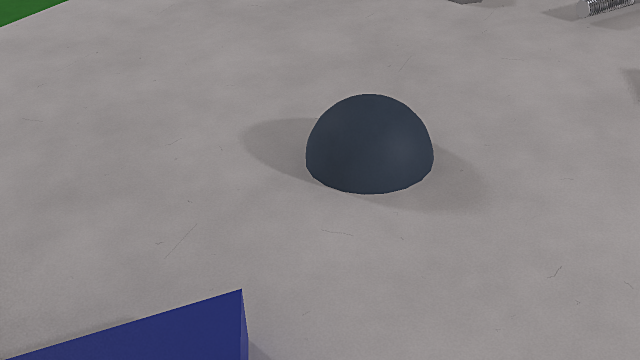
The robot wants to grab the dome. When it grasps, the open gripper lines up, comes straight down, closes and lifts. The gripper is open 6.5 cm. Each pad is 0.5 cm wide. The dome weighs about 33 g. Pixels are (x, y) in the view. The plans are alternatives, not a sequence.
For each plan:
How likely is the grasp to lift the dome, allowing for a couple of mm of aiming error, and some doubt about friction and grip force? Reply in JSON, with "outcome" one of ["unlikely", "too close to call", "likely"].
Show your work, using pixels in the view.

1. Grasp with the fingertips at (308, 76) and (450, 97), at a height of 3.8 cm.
Way in: clear.
Between the pads: nothing. They close 0.8 cm short of it.
Answer: {"outcome": "unlikely"}

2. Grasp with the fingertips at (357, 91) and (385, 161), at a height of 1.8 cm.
Way in: clear.
The fingers overlap it by 1.1 cm from their tips.
They meet a corner or a slope.
That's too steep for friction to hold.
Answer: {"outcome": "unlikely"}
